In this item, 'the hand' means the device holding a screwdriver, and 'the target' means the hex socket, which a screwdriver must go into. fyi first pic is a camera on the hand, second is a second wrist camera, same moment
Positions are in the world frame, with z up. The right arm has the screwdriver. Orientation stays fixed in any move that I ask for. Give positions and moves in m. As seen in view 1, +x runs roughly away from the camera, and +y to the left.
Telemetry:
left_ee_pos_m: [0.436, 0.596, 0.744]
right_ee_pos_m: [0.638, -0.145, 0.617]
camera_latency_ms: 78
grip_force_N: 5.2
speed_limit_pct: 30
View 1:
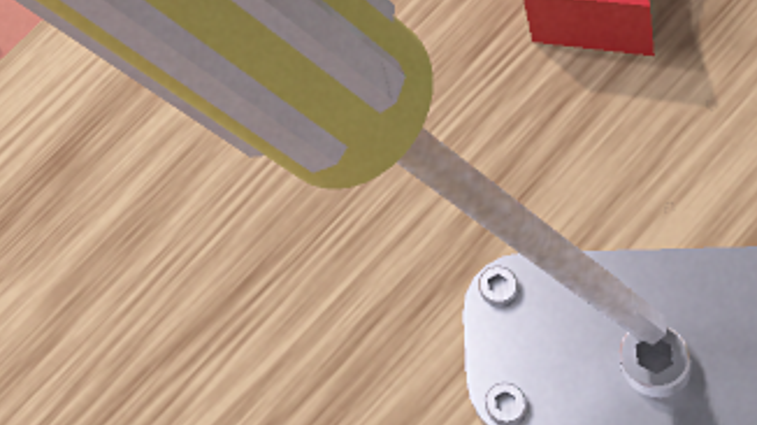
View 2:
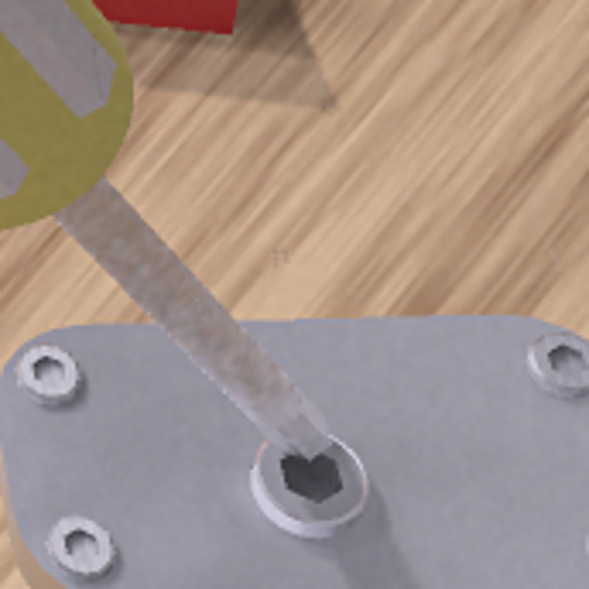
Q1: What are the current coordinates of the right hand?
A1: [0.638, -0.145, 0.617]
